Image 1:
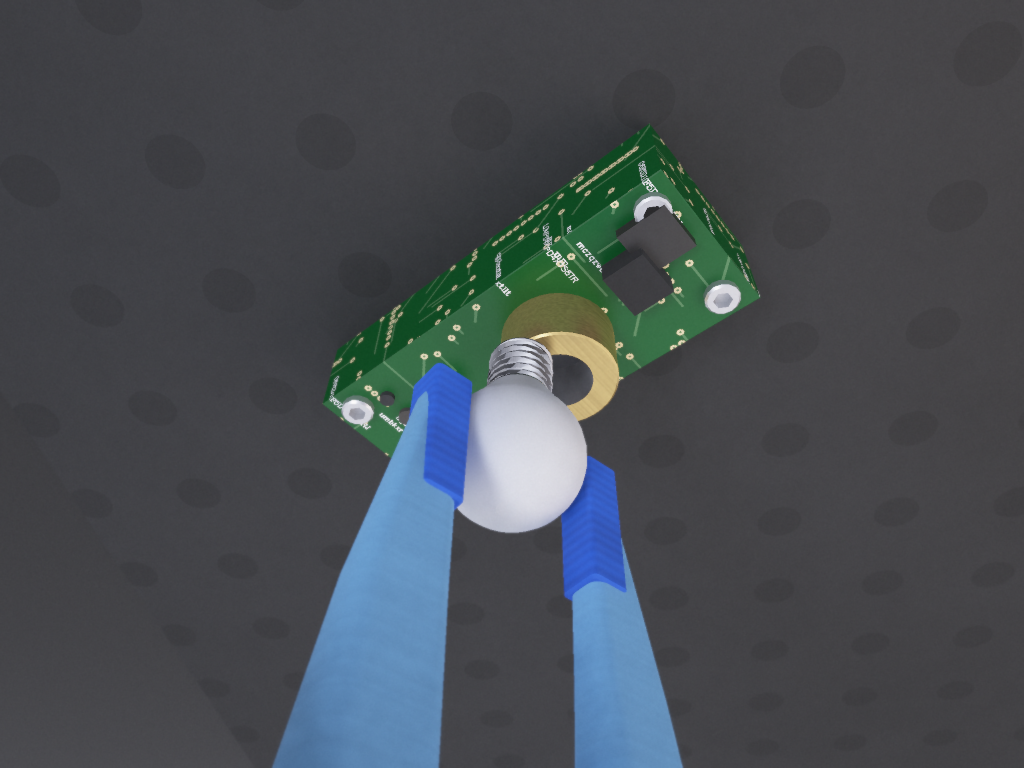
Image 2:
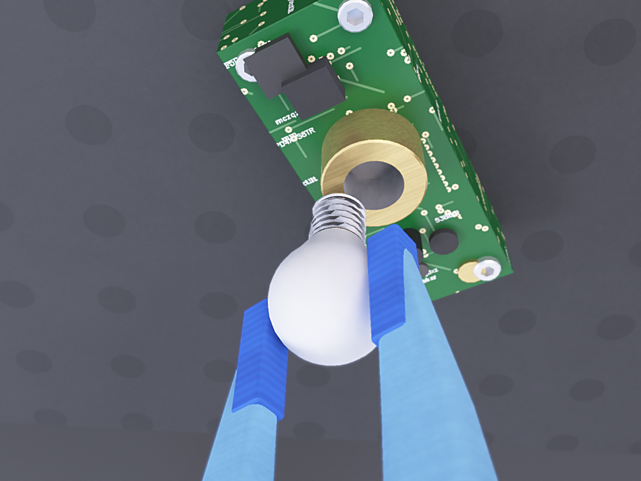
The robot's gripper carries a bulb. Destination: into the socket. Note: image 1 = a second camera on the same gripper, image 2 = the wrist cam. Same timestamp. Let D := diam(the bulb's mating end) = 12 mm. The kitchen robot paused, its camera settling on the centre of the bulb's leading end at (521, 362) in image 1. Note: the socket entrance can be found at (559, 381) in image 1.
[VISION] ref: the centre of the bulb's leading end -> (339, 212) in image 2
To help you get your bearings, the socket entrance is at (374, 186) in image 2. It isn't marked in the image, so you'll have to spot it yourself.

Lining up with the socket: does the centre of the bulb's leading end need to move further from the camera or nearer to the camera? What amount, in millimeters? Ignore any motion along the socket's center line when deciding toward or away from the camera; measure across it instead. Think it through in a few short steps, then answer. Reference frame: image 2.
Image 2: leading end at (339, 212), socket at (374, 186)
Image 1: leading end at (521, 362), socket at (559, 381)
Let g be the gap along the axis, d the offset away from image 2's camera, and s the offset to the right in image 2
s ≈ -7.6 mm
In image 2 it looks 5.2 mm out along the axis: 0.59 g + 0.81 d + 0.03 s = 5.2
In image 1 it looks -6.8 mm across the axis (right is positive): -0.98 d + 0.2 s = -6.8
Solving: g = 1.8 mm, d = 5.4 mm
Final answer: 5.4 mm nearer

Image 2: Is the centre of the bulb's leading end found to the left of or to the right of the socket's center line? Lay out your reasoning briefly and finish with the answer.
Leading end at (339, 212), socket at (374, 186)
Gap along the axis ≈ 1.8 mm
Pushed straight in, it lands at (339, 207)
Its miss has a component of 35.1 px to the left
Scale that way ≈ 4.63 px/mm
Offset = 35.1 / 4.63 = 7.6 mm
Final answer: left

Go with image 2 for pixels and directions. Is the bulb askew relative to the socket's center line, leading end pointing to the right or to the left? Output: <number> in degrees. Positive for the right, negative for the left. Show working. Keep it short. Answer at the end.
Leading end at (339, 212)
30 mm back along its center line: (329, 315)
If it were straight, that would be at (340, 311)
The difference has a component of 10.8 px to the left
At about 5.36 px/mm, that's 10.8 / 5.36 = 2.0 mm
Its tail end leans asin(2.0 / 30) = 4° that way, so its leading end points to the right
Final answer: 4

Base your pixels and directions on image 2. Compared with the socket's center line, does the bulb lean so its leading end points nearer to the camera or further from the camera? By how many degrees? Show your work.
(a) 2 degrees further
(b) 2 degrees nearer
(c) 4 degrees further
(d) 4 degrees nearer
If it were straight, the bulb would be seen about 38° from end-on
It's seen about 40° from end-on
Its tail end leans 40 - 38 = 2° further from the camera, so its leading end points nearer to the camera
Final answer: b
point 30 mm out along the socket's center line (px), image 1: (563, 497)
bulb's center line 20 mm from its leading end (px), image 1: (514, 431)
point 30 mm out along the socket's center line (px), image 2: (380, 282)
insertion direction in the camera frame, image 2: [0.02, -0.64, 0.77]
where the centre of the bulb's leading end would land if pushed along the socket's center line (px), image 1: (521, 356)
